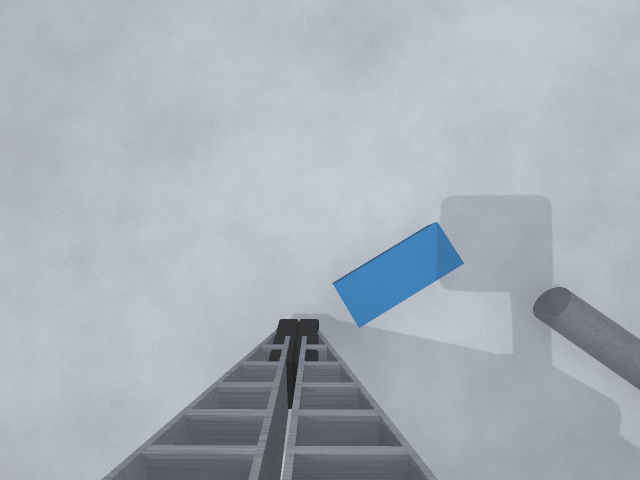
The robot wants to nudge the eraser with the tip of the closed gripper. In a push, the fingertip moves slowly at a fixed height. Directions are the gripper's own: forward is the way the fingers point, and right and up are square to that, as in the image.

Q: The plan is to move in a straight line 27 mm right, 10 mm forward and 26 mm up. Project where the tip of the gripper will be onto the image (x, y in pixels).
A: (360, 275)

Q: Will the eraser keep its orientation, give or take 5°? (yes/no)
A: no
